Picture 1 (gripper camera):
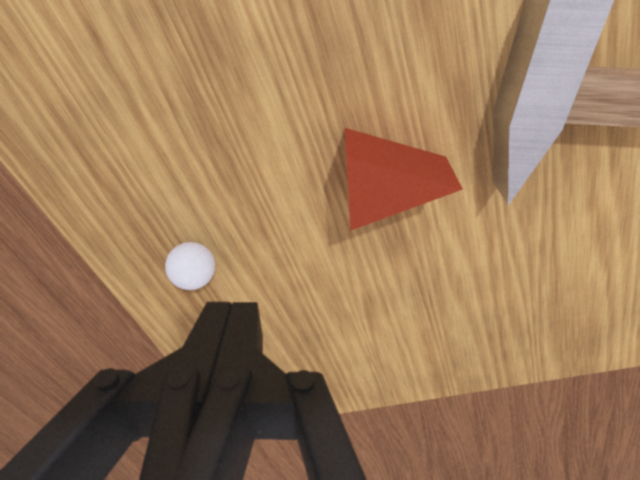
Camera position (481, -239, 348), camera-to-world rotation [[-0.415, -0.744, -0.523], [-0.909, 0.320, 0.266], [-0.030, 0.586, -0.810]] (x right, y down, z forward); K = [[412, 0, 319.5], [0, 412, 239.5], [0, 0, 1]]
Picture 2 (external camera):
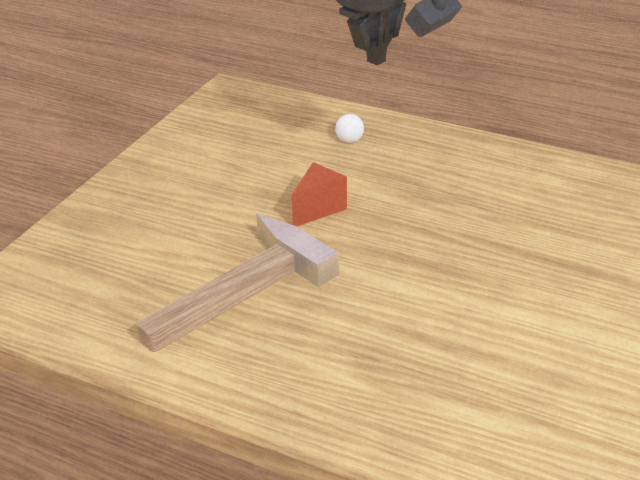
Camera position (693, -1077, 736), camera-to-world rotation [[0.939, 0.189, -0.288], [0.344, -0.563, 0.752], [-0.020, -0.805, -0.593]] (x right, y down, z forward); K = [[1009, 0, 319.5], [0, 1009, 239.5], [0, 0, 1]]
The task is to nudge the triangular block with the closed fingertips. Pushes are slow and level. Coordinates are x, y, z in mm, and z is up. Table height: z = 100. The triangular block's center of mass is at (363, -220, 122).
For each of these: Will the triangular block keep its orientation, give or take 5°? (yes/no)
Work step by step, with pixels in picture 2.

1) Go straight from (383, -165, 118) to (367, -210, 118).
Center of mass: (317, 194)
Path: (351, 174) to (324, 193)
Looking along the push, its line passes 1 mm left of the center of mass.
That leaves almost no lever to turn it.
Answer: yes
